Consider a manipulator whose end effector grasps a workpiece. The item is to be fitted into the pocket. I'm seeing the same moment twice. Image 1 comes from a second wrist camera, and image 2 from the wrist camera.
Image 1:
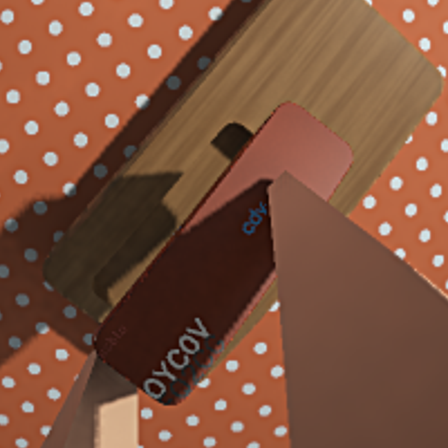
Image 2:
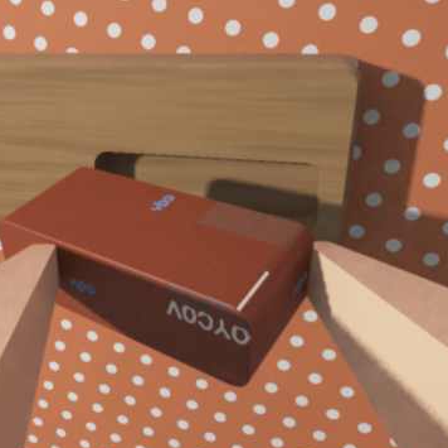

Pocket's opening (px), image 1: (186, 226)
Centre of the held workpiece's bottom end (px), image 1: (204, 262)
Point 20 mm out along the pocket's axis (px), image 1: (192, 245)
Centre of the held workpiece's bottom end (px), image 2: (180, 225)
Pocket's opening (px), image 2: (200, 190)
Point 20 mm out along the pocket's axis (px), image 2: (187, 220)
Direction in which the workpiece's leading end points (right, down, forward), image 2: [0.61, -0.46, 0.64]
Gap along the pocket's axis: 28.9 mm
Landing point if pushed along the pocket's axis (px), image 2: (201, 181)
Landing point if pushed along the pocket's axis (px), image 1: (193, 233)
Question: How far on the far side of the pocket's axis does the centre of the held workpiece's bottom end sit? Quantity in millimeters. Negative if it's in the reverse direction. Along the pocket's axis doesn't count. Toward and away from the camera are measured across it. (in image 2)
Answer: -2.5
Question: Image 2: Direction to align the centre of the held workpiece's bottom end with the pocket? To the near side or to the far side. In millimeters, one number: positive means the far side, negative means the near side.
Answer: +2.5
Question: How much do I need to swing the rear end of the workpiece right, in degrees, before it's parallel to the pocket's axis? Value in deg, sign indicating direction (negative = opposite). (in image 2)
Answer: +16
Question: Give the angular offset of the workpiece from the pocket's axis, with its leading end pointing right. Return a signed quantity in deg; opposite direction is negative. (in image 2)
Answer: +16
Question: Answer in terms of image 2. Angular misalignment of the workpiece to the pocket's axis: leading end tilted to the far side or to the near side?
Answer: Near side
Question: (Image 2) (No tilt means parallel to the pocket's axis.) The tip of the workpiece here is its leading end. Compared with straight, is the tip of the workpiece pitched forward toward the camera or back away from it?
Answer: The tip is pitched forward toward the camera.
